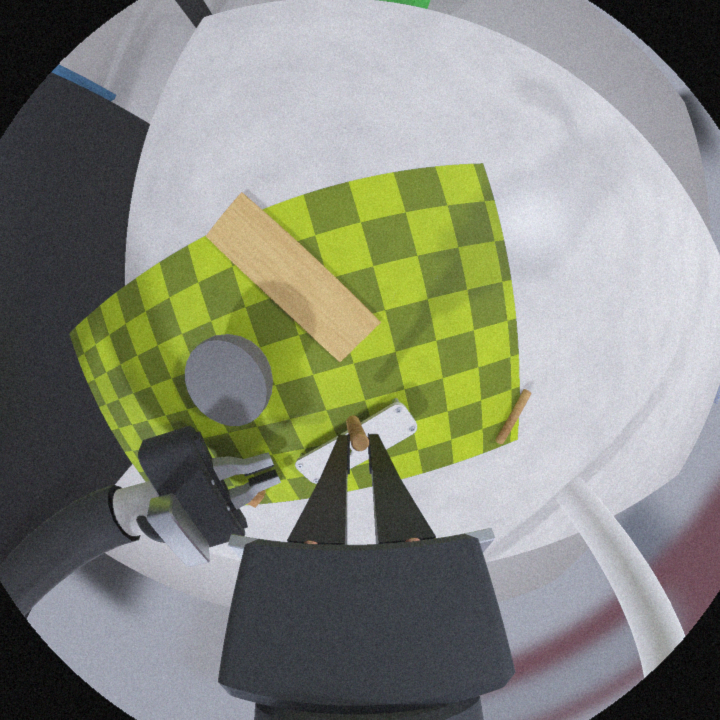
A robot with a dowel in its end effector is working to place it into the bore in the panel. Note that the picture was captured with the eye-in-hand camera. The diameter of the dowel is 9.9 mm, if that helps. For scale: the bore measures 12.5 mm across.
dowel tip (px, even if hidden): [352, 421]
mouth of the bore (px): [345, 452]
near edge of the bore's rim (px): [345, 446]
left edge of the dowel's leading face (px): [347, 421]
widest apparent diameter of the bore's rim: 14 px
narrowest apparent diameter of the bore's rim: 11 px
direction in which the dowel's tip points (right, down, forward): [-0.10, 0.04, 0.99]
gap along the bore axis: 12 mm
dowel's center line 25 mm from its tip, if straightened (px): [353, 441]
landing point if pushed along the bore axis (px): [352, 413]

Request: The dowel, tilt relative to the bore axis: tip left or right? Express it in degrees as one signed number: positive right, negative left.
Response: -3

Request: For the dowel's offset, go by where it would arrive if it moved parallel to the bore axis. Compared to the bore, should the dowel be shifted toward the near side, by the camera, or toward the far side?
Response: Toward the far side, 40 mm.

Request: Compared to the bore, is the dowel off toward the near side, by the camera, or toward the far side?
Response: Toward the near side, 40 mm.

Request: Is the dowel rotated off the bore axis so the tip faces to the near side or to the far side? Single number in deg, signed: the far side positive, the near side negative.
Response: +22

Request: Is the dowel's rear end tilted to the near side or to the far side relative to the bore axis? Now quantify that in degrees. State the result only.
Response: 22° to the near side
